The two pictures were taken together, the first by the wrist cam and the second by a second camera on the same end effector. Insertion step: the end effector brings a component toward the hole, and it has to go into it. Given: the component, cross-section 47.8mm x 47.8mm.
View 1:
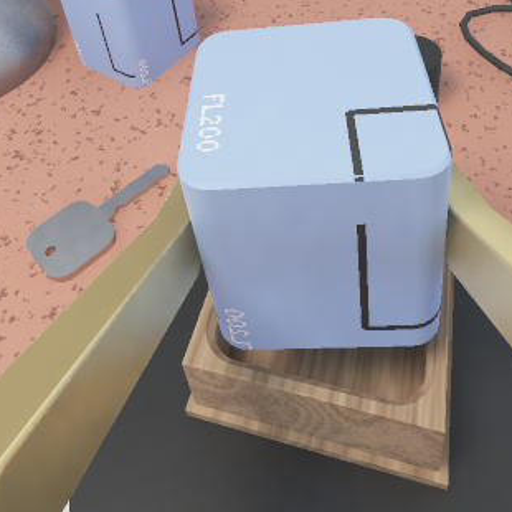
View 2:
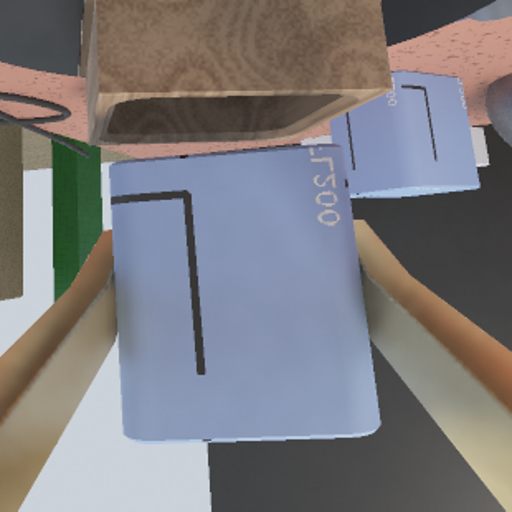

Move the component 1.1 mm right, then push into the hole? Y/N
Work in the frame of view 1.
No. Roll the component 14.4 degrees clockwise, as seen from its back end. Then make that move, and guide it straight in.

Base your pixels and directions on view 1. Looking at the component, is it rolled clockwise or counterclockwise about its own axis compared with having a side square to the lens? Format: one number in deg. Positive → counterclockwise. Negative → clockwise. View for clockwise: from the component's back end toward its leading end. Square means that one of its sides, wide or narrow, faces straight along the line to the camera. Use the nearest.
-1.0

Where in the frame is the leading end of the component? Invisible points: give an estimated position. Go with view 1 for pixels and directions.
[321, 253]

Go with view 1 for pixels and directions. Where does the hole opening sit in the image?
[328, 277]

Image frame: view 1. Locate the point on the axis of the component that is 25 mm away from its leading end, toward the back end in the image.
[314, 182]

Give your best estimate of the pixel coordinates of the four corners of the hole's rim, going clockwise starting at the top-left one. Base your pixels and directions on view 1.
[260, 188], [434, 215], [423, 403], [205, 349]

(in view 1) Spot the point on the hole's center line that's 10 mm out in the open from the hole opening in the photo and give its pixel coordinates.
[326, 253]

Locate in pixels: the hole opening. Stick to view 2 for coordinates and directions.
[215, 122]

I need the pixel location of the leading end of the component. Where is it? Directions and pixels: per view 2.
[223, 163]

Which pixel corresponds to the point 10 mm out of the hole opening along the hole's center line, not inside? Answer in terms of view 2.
[218, 165]

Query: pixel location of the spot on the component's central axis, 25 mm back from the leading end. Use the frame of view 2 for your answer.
[234, 275]

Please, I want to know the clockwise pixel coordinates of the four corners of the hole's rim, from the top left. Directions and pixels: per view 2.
[120, 100], [361, 96], [280, 138], [105, 142]

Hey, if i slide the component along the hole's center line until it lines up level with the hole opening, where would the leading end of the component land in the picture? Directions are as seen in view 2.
[220, 122]

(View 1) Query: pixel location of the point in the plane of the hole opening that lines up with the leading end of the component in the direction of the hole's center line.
[323, 276]

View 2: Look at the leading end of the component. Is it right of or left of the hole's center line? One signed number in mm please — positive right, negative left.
+1.1

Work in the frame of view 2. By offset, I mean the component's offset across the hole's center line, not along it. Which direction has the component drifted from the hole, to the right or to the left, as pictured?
It has drifted to the right.
